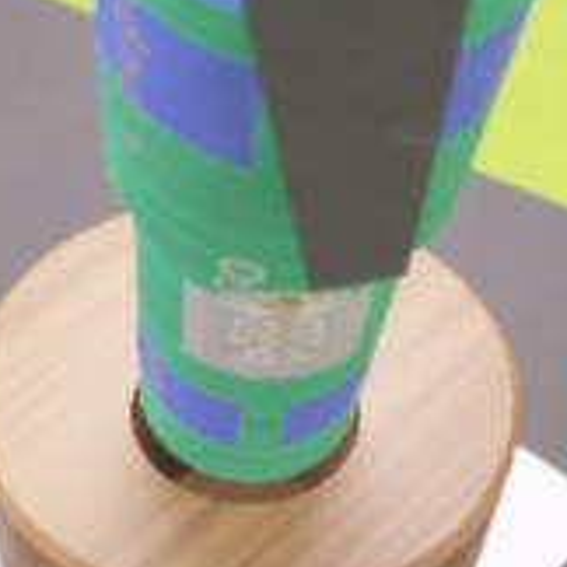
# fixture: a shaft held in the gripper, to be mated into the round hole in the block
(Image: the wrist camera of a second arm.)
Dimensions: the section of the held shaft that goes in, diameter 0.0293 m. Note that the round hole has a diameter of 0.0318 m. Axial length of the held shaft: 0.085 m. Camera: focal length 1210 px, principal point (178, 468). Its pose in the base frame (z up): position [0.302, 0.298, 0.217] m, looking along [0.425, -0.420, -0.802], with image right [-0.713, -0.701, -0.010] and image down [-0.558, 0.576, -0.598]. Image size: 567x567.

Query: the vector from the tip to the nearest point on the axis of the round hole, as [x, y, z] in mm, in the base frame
[0.0, 0.1, 0.0]
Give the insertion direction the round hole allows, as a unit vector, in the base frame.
[0.00, 0.00, -1.00]
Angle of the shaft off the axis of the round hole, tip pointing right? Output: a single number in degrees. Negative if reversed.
-2.6
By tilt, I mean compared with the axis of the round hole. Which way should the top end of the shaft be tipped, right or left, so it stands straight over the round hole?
It should be tipped left.
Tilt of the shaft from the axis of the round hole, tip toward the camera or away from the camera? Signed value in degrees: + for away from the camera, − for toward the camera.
13.5
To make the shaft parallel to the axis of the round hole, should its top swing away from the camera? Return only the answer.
yes
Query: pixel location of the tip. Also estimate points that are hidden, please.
(247, 386)
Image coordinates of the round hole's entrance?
(245, 410)
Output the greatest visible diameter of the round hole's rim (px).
231 px
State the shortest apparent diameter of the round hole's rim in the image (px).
178 px
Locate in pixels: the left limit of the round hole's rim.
(130, 404)
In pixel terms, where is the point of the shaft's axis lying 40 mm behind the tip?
(274, 211)
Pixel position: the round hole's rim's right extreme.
(361, 415)
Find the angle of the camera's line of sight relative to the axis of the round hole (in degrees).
39.5°
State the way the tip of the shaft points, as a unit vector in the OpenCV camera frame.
[-0.02, 0.39, 0.92]
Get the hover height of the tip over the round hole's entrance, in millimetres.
4.9 mm
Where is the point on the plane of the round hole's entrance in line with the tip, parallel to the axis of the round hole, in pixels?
(246, 409)
